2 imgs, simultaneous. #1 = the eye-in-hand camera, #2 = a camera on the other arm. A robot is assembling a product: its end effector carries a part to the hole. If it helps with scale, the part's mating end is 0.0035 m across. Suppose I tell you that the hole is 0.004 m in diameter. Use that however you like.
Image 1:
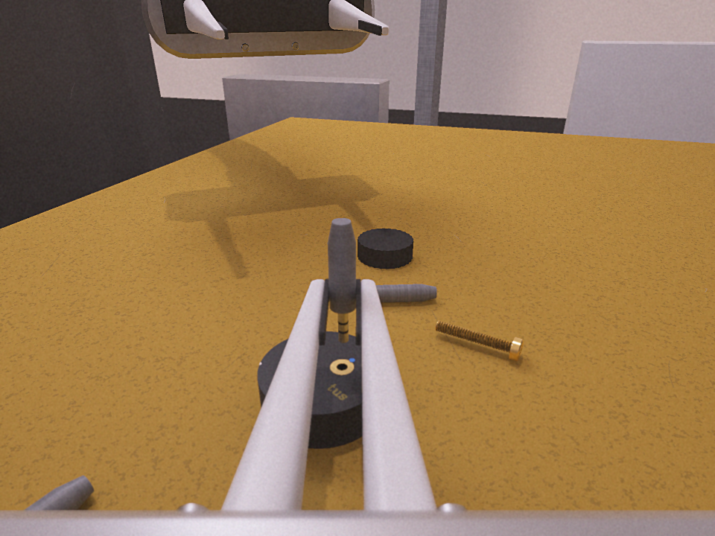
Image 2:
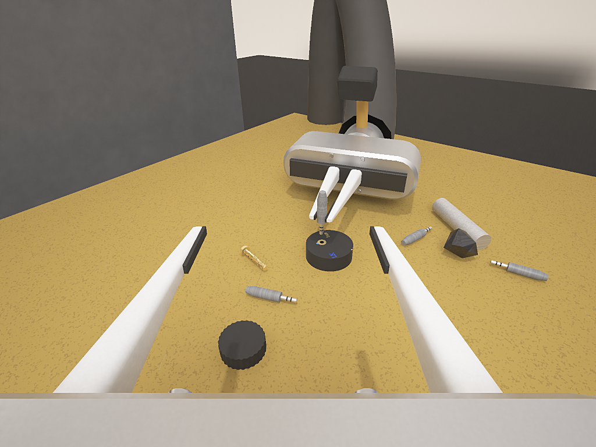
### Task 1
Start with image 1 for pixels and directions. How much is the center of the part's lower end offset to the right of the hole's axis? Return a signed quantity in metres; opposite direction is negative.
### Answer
0.001
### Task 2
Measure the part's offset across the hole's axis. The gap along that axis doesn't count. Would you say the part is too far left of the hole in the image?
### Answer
No
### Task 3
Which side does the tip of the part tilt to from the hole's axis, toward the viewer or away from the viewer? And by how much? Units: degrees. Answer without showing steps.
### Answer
0°
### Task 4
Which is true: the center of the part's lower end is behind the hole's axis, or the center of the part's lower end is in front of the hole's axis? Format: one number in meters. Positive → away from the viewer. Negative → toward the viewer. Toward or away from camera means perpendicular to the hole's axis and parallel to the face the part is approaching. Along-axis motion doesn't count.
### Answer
0.001
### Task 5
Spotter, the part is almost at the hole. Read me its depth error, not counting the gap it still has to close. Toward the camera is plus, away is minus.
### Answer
-1 mm
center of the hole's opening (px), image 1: [342, 366]
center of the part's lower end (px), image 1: [343, 341]
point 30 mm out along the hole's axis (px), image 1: [340, 293]
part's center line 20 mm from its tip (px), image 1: [342, 290]
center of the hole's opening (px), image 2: [321, 242]
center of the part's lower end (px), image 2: [321, 233]
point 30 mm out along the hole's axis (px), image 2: [322, 215]
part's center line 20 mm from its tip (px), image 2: [321, 215]
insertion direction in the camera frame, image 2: [0.01, 0.83, 0.56]
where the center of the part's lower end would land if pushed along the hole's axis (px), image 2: [320, 242]
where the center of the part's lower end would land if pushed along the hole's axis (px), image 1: [343, 364]
